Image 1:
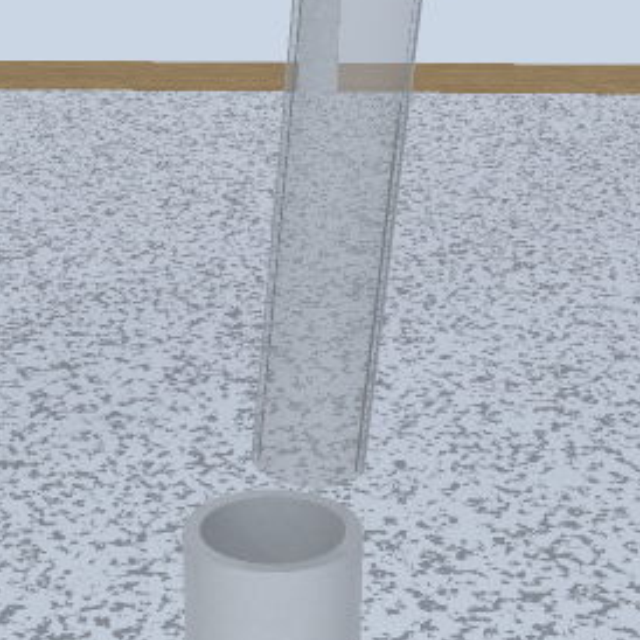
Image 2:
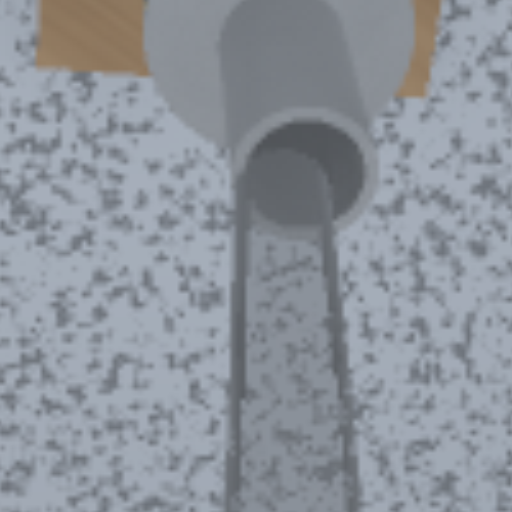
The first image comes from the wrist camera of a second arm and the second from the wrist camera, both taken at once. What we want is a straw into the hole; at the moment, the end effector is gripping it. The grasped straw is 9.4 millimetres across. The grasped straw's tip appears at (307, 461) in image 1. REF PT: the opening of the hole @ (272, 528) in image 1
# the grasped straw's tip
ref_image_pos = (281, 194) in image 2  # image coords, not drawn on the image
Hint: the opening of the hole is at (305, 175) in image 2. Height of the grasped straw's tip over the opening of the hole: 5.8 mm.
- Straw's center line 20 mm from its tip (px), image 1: (332, 230)
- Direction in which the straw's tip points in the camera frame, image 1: [-0.07, 0.89, 0.44]
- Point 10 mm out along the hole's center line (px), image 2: (313, 227)
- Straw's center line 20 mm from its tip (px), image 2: (286, 295)
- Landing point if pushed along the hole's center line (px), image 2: (277, 165)
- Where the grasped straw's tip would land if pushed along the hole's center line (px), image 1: (307, 523)
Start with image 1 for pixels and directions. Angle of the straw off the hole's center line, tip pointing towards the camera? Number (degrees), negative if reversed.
-1.6
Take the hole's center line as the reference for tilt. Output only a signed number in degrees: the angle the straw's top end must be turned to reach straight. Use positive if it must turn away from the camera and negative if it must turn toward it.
1.6
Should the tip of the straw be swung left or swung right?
It should be swung right.
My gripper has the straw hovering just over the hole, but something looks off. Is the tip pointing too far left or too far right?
Too far left.
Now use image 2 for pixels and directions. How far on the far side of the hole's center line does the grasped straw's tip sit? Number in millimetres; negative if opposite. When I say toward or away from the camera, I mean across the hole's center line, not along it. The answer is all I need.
-2
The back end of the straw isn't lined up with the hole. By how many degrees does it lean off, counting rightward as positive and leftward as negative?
-1.8°
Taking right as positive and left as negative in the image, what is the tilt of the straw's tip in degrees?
1.8°
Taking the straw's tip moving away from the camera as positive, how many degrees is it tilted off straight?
4.8°
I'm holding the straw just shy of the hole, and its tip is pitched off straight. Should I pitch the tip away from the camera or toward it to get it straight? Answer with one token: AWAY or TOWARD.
TOWARD
